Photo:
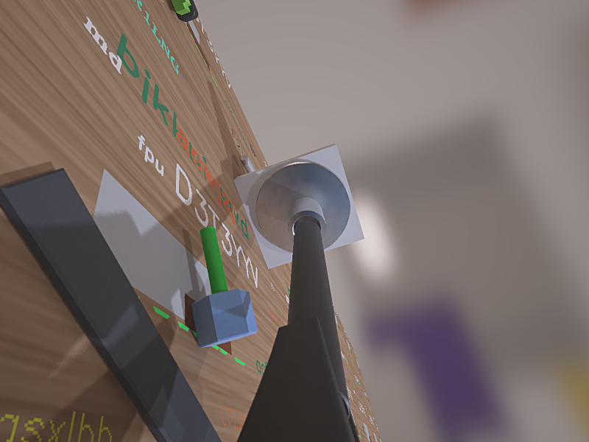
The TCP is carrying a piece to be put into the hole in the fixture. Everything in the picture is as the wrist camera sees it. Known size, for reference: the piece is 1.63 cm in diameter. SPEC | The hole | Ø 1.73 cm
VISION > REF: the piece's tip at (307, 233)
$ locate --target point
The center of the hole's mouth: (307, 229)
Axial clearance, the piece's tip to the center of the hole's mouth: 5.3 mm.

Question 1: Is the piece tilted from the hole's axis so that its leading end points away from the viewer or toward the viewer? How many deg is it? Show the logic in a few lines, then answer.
If it were straight, the piece would be seen about 18° from end-on
It's seen about 18° from end-on
Its tail end leans 18 - 18 = 0°
=> 0°

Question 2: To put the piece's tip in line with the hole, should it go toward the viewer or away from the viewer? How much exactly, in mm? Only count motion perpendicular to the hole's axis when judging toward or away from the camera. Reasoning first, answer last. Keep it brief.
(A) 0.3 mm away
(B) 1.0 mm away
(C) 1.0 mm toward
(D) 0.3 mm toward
Leading end at (307, 233), hole at (307, 229)
Gap along the axis ≈ 5.3 mm
Pushed straight in, it lands at (307, 230)
Its miss has a component of 1.5 px away from the viewer
Scale that way ≈ 1.53 px/mm
Offset = 1.5 / 1.53 = 1.0 mm
=> C

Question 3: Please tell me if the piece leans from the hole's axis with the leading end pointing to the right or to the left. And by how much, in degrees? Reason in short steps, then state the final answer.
Leading end at (307, 233)
50 mm back along its center line: (308, 266)
If it were straight, that would be at (310, 266)
The difference has a component of 1.9 px to the left
At about 2.14 px/mm, that's 1.9 / 2.14 = 0.9 mm
Its tail end leans asin(0.9 / 50) = 1° that way, so its leading end points to the right
=> 1° right

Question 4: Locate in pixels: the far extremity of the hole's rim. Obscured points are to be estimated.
(308, 242)

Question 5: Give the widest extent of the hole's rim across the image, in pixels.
28

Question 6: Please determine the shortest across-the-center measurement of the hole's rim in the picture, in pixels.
26

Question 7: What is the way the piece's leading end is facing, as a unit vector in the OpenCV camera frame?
[0.02, -0.28, 0.96]

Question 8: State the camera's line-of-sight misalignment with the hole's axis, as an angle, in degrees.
17
